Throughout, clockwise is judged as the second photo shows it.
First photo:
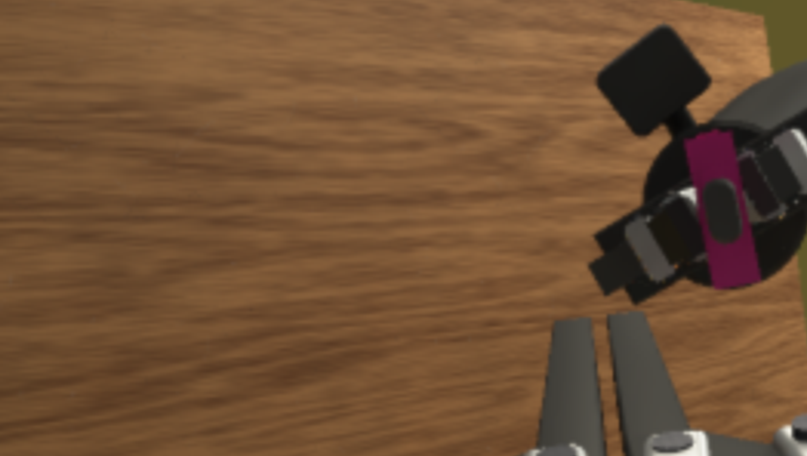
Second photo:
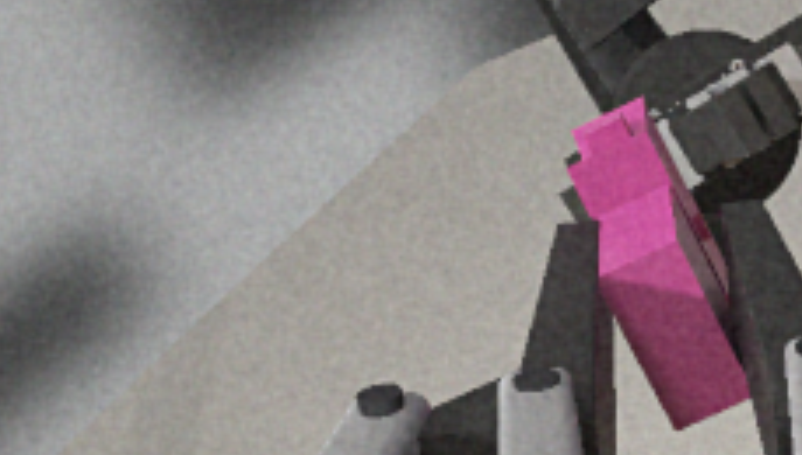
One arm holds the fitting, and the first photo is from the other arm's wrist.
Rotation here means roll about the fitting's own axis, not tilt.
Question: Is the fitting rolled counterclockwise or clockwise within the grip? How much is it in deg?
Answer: counterclockwise, 19 degrees
